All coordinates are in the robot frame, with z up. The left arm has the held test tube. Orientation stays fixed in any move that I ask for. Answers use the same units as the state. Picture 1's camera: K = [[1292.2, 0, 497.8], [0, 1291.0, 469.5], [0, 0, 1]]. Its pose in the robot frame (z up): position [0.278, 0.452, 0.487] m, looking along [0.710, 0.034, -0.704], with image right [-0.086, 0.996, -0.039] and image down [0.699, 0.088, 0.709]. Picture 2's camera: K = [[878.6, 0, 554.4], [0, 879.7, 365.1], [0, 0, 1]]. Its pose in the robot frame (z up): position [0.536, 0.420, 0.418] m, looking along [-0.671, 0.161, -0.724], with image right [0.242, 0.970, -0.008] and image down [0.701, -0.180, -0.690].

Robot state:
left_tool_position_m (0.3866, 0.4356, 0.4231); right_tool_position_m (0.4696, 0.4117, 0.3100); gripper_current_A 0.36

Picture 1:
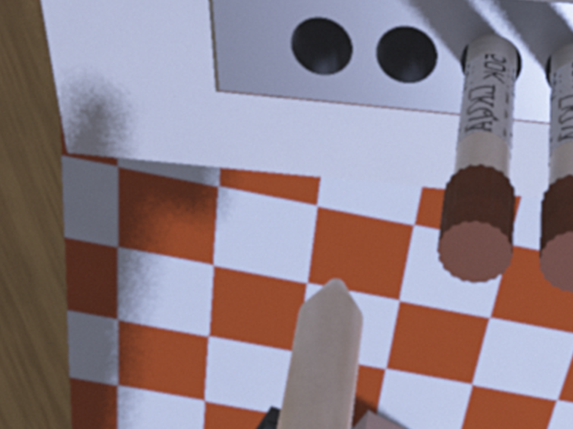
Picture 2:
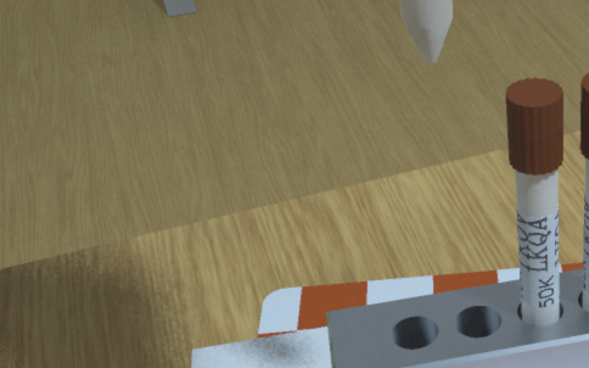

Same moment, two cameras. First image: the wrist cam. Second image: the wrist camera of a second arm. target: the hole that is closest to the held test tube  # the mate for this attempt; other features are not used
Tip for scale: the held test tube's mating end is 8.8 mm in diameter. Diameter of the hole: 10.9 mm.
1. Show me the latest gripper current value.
0.36 A
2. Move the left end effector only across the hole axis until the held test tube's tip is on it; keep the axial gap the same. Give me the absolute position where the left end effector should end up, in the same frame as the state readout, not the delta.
(0.3857, 0.4396, 0.4231)
